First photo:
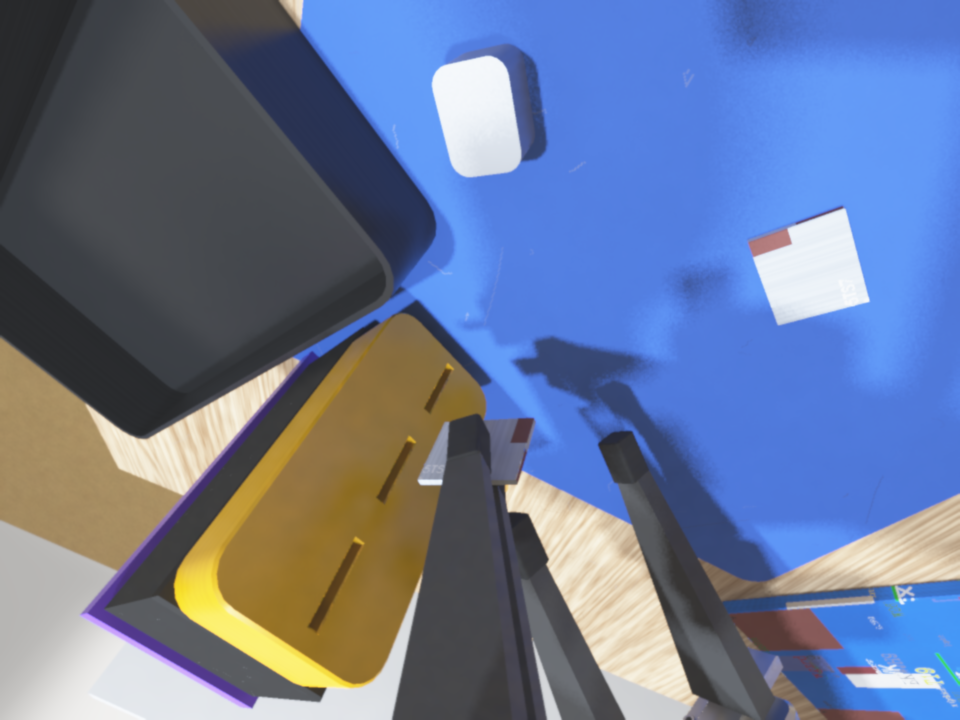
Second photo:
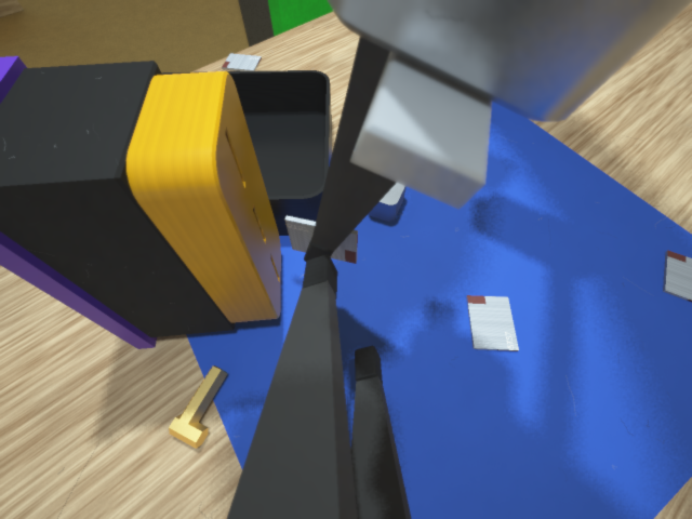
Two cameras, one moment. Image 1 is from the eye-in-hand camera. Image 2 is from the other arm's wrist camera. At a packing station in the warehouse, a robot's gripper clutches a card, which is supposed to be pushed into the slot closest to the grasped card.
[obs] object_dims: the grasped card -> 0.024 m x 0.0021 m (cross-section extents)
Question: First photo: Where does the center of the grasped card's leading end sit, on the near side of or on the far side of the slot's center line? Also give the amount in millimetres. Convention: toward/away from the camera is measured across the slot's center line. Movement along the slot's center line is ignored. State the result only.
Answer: far side, 5 mm

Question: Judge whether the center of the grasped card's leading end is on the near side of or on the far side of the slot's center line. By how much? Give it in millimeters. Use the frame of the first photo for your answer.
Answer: far side, 5 mm

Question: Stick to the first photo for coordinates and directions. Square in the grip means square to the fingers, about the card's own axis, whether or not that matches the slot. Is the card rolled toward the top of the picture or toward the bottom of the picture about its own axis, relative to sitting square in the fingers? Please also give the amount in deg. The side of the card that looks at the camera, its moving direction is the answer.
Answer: 0.0°

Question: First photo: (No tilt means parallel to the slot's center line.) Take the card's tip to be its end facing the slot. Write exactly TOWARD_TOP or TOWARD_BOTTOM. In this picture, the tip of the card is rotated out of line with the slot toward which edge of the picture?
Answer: TOWARD_TOP

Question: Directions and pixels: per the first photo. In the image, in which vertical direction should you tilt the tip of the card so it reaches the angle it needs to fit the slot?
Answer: Down

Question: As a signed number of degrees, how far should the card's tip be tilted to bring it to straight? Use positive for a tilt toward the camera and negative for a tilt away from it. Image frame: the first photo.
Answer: -12.1°

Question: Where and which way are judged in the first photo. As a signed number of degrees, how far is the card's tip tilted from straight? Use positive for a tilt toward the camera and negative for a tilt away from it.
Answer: +12.1°

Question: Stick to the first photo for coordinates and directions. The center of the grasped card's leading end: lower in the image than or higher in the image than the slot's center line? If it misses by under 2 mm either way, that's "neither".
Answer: neither

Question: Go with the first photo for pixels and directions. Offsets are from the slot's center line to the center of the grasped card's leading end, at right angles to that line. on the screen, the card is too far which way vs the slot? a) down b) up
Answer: b

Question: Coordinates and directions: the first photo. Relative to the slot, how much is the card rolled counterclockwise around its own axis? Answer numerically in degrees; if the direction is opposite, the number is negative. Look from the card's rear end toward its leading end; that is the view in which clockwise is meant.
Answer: 0.0
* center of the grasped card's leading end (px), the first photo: [432, 451]
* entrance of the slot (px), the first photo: [397, 468]
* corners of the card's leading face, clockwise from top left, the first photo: [444, 422], [446, 426], [420, 484], [417, 479]
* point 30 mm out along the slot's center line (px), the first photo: [461, 444]
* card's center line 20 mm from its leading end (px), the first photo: [489, 450]
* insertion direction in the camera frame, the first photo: [-0.71, 0.36, 0.61]
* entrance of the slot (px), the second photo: [259, 225]
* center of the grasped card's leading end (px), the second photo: [289, 233]
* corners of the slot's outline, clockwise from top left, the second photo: [253, 205], [265, 238], [265, 243], [253, 210]
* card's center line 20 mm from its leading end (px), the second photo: [331, 242]
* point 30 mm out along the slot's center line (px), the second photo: [326, 220]
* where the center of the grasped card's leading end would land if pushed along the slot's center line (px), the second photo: [262, 235]
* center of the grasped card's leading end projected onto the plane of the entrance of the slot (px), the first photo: [408, 461]

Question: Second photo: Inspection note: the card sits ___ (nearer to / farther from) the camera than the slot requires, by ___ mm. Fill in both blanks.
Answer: Farther from, 3 mm
